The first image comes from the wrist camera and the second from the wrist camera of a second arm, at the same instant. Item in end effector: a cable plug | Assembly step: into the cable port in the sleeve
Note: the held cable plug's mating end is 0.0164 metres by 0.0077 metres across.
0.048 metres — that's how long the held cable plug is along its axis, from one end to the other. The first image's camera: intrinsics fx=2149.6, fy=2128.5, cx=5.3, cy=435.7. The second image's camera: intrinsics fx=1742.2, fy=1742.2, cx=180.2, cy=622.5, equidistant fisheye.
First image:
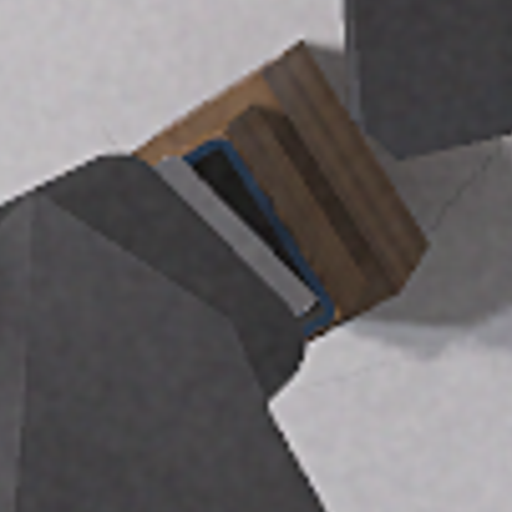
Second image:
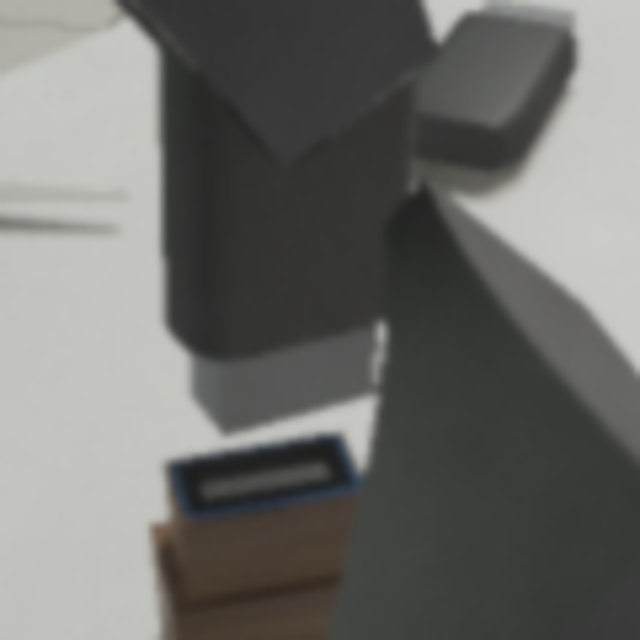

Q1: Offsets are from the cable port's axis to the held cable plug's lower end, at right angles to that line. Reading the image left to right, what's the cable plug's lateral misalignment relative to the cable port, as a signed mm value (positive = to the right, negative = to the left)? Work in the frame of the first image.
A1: +1.3 mm

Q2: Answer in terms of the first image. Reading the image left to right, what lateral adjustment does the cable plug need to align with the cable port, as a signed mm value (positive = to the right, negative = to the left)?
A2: -1.3 mm

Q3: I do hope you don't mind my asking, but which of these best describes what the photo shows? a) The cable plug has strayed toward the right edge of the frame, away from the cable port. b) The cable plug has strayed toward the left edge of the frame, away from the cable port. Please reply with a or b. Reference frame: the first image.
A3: a

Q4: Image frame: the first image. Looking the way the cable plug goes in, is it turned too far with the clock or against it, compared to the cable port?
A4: Against it

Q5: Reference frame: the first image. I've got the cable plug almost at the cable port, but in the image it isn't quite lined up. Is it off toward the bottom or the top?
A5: top

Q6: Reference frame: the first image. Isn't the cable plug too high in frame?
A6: Yes

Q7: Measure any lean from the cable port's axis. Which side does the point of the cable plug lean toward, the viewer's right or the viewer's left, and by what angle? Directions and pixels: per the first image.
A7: The viewer's right, 4°

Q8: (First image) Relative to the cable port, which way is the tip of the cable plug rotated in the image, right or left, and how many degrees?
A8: Right, 4 degrees
